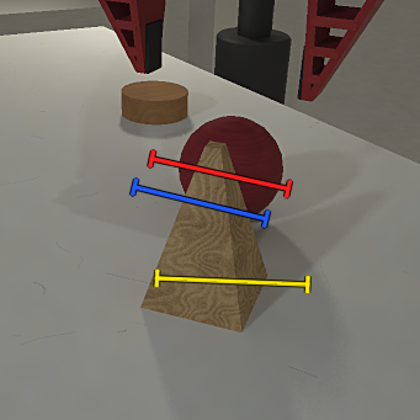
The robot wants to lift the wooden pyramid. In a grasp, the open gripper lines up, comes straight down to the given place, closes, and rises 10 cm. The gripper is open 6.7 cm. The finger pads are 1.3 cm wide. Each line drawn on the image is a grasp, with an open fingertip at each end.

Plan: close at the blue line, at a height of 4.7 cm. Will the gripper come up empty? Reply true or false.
false
